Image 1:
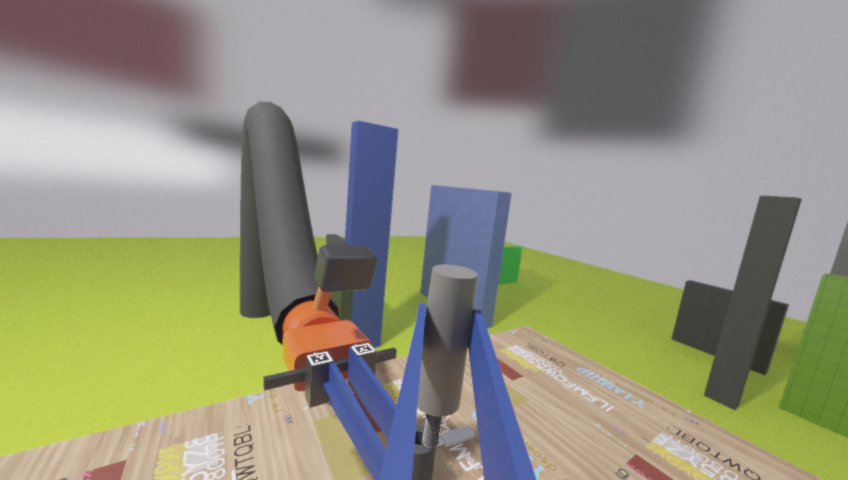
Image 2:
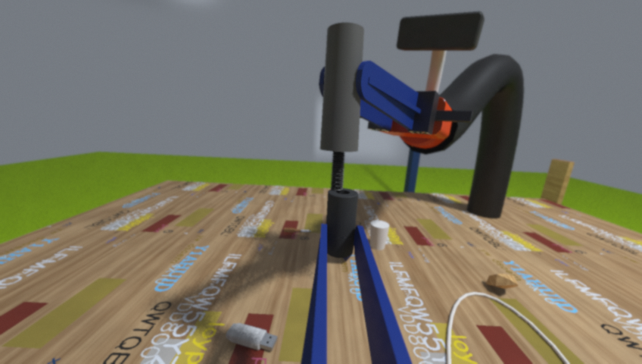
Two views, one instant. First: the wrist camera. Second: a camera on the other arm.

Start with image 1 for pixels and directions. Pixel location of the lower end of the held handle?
(430, 442)

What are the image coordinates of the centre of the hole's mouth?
(418, 437)

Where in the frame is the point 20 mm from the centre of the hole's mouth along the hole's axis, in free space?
(422, 401)

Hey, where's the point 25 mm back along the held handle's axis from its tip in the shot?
(436, 396)

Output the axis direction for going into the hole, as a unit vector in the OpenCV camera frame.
[-0.10, 0.98, 0.17]

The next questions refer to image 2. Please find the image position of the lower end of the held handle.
(336, 189)

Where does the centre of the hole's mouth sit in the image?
(343, 192)

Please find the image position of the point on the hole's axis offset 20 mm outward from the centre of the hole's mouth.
(345, 158)

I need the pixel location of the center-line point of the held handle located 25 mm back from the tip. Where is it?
(338, 148)

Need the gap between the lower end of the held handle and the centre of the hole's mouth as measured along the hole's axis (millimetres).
0.3

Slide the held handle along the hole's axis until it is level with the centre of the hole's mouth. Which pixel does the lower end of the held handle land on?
(336, 189)

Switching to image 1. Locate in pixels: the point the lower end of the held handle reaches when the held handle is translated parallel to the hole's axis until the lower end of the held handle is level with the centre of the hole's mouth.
(430, 442)

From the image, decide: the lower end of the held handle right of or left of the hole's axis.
right

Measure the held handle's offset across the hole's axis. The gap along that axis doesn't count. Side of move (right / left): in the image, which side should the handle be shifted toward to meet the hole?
Left

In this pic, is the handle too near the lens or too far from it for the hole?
Too near

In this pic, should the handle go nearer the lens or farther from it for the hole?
Farther

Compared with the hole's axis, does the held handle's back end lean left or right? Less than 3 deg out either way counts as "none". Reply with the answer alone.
none

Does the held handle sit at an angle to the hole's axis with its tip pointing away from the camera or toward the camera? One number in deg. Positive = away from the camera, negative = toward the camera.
1

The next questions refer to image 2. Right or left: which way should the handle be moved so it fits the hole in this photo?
right

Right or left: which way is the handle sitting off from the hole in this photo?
left
